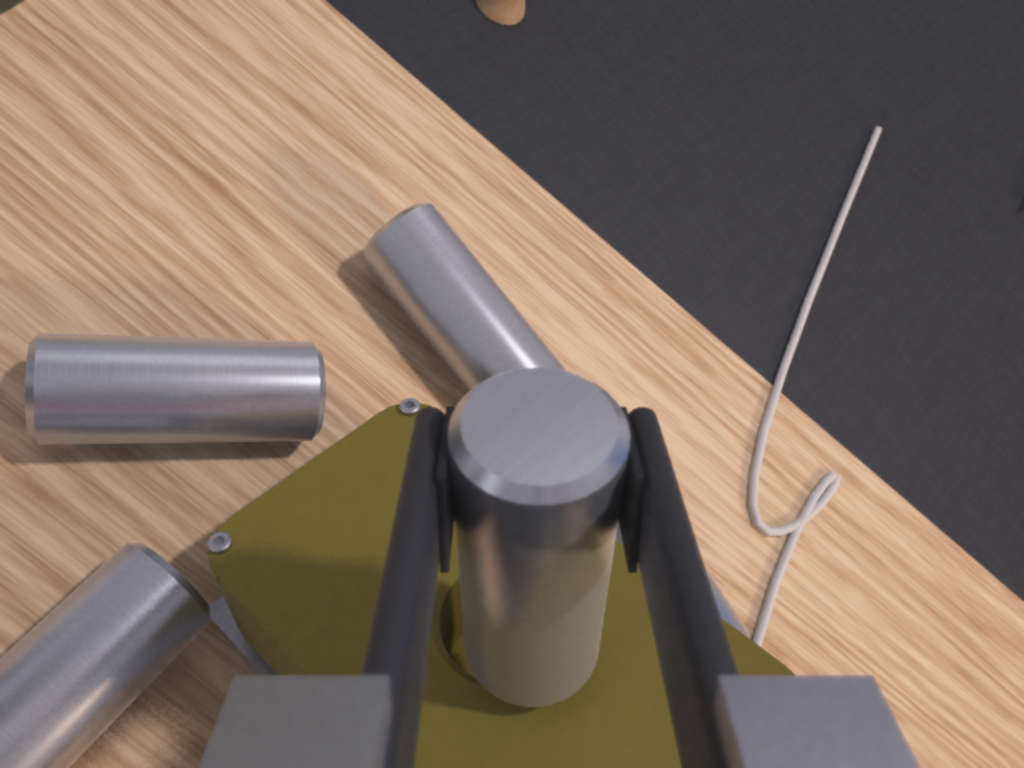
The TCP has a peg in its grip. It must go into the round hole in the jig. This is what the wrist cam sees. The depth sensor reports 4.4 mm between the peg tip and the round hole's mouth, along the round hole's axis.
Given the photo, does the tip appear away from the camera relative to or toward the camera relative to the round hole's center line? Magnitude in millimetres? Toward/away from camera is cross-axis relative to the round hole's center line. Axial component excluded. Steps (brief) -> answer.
Tip at [531, 646], round hole at [508, 614]
Gap along the axis ≈ 4.4 mm
Pushed straight in, it lands at [531, 656]
Its miss has a component of 41.5 px toward the camera
Scale that way ≈ 4.17 px/mm
Offset = 41.5 / 4.17 = 10.0 mm
Answer: Toward, 10.0 mm
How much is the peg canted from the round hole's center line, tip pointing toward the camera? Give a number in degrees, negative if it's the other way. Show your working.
If it were straight, the peg would be seen about 27° from end-on
It's seen about 27° from end-on
Its rear end leans 27 - 27 = 0°
Answer: 0
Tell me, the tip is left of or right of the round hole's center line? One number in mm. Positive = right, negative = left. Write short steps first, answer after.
Tip at [531, 646], round hole at [508, 614]
Gap along the axis ≈ 4.4 mm
Pushed straight in, it lands at [531, 656]
Its miss has a component of 22.9 px right
Scale that way ≈ 4.54 px/mm
Offset = 22.9 / 4.54 = 5.0 mm
Answer: +5.0
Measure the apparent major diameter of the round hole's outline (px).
140 px
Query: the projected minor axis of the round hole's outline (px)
126 px
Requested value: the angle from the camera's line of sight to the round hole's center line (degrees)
29°
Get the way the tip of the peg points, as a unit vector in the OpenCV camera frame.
[0.00, 0.70, 0.72]
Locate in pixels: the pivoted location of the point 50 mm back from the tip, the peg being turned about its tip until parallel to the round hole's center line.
[536, 506]
